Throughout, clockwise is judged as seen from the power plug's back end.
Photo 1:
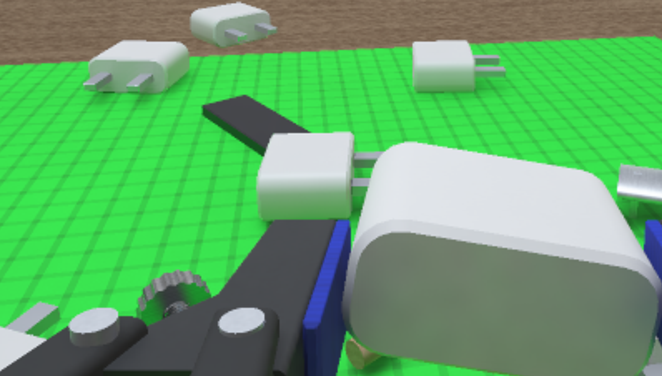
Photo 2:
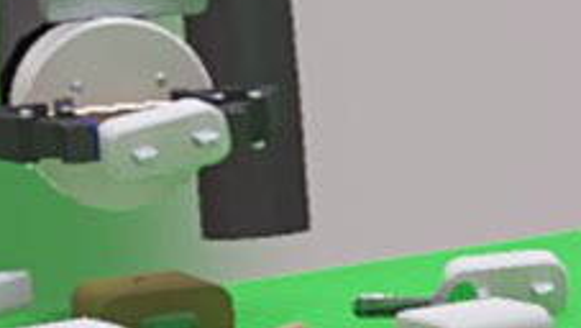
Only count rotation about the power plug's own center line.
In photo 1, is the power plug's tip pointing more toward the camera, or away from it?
away
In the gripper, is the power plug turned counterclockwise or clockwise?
clockwise
